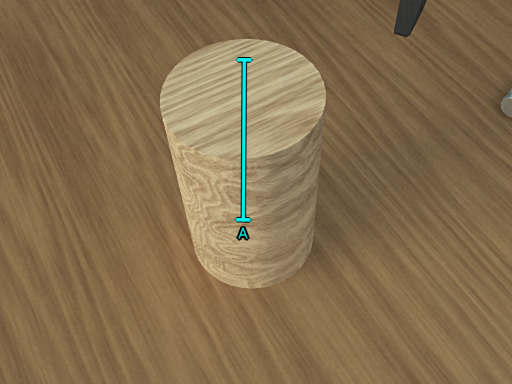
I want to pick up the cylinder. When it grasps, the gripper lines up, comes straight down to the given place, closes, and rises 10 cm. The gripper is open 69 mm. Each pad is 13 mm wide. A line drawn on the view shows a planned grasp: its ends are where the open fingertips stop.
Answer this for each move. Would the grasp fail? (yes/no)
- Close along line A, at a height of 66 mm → no
